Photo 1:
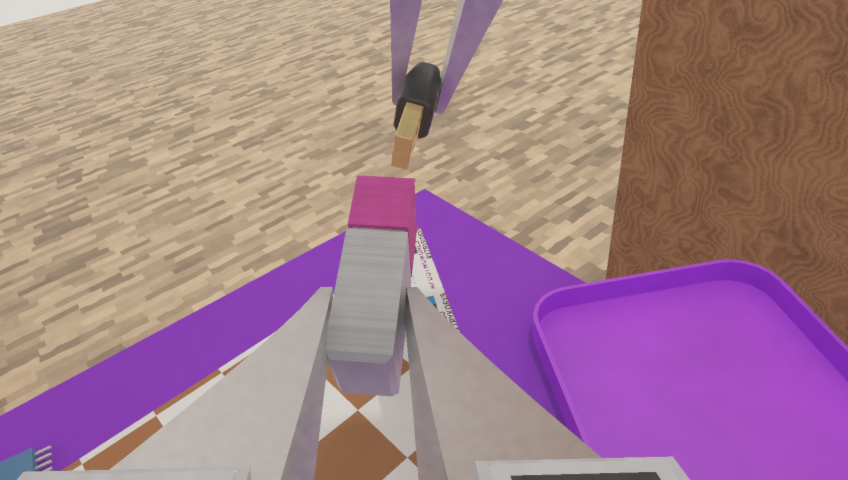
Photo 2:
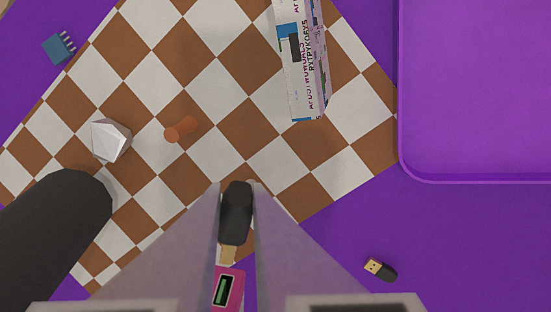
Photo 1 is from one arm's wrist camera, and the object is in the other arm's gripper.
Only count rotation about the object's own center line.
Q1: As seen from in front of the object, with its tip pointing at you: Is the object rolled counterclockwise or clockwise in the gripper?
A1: Counterclockwise
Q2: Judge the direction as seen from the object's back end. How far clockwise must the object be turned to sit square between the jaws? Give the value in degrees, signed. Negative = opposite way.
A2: -3
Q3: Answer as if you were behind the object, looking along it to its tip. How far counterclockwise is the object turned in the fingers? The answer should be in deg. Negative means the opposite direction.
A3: -3
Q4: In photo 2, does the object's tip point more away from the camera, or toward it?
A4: Away
